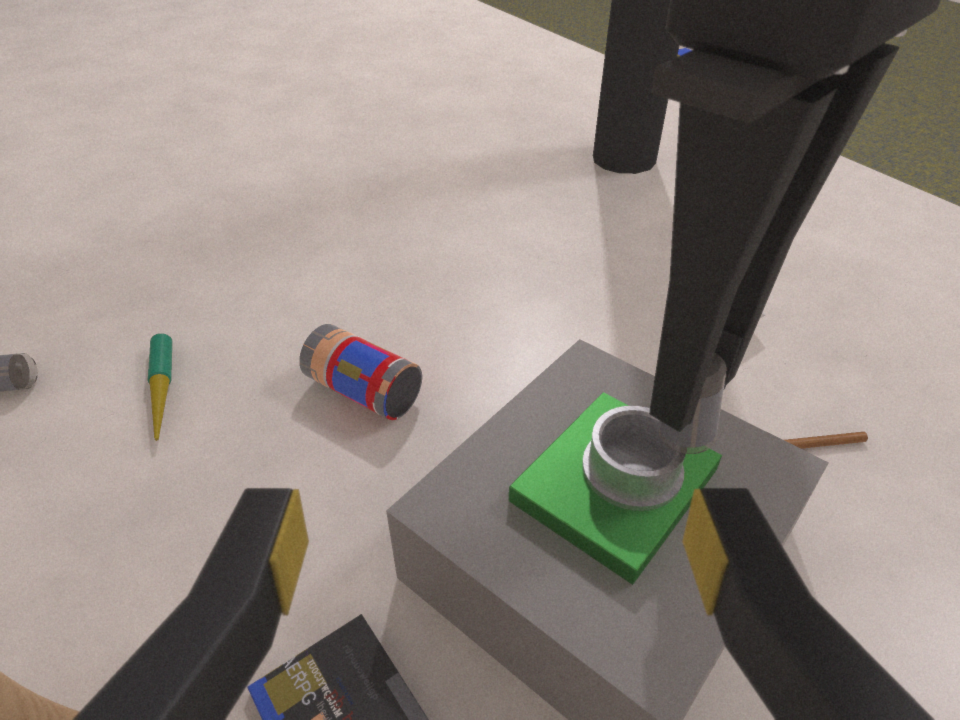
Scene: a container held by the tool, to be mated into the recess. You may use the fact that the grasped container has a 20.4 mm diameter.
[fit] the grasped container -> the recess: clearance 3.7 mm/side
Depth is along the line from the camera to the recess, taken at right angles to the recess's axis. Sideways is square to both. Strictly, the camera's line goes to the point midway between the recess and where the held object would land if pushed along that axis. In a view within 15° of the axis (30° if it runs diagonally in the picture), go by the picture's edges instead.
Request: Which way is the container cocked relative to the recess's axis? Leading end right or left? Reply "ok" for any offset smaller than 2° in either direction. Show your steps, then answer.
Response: Leading end at (686, 436)
10 mm back along its center line: (688, 418)
If it were straight, that would be at (692, 418)
The difference has a component of 3.6 px left
At about 2.9 px/mm, that's 3.6 / 2.9 = 1.2 mm
Its back end leans asin(1.2 / 10) = 7° that way, so its leading end points right
=> Right
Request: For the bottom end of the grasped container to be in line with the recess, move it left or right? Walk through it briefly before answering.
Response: Leading end at (686, 436), recess at (639, 439)
Gap along the axis ≈ 2.1 mm
Pushed straight in, it lands at (685, 440)
Its miss has a component of 45.1 px right
Scale that way ≈ 2.78 px/mm
Offset = 45.1 / 2.78 = 16.2 mm
=> Left
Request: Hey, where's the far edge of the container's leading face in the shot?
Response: (690, 421)
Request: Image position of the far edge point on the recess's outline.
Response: (647, 414)
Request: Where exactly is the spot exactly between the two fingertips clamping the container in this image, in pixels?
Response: (692, 397)
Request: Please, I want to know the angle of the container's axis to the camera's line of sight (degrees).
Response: 43
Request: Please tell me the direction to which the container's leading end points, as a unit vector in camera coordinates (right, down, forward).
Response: [0.12, 0.76, 0.64]
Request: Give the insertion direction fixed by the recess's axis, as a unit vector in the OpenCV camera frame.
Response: [0.00, 0.74, 0.67]
